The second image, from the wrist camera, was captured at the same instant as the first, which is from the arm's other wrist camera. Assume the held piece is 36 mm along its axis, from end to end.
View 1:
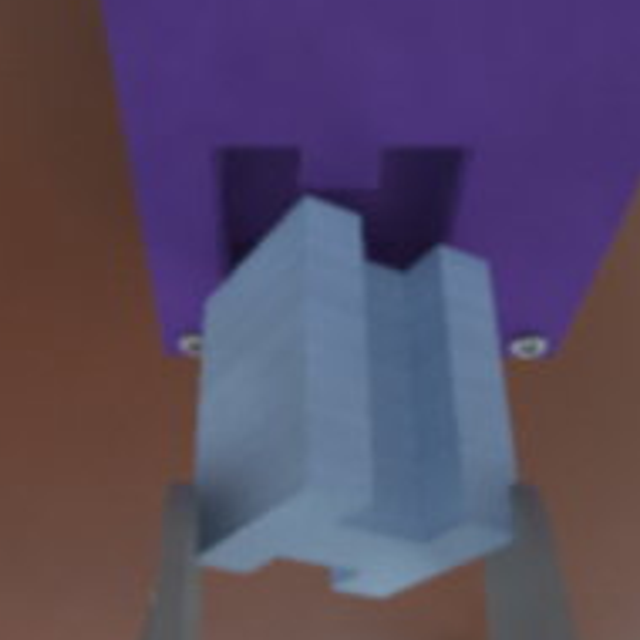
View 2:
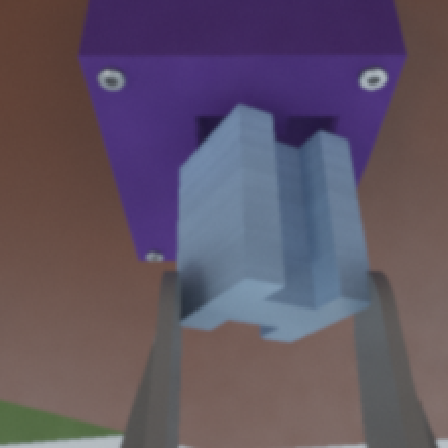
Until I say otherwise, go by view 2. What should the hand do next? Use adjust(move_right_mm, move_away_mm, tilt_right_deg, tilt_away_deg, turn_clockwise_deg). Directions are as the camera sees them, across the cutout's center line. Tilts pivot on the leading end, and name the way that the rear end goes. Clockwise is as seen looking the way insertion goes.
adjust(0.5, 6.9, -1, 0, -29)
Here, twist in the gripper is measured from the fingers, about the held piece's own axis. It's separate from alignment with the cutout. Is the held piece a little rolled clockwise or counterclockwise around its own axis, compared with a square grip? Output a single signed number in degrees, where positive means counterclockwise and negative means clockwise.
-29
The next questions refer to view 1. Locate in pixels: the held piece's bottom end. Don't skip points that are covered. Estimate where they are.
[341, 283]
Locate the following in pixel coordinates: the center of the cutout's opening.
[335, 226]
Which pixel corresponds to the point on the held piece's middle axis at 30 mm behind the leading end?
[348, 500]
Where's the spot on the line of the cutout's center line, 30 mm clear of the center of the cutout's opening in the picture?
[344, 440]
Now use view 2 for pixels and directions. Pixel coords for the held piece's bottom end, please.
[261, 154]
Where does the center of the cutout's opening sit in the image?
[263, 155]
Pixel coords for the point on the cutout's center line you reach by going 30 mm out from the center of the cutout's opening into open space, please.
[270, 276]
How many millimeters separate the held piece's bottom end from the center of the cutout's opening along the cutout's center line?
4 mm
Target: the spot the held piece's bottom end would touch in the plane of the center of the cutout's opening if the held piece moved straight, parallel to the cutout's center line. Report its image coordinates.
[260, 138]
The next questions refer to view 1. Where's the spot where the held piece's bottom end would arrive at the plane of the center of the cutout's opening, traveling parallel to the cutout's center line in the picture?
[340, 256]
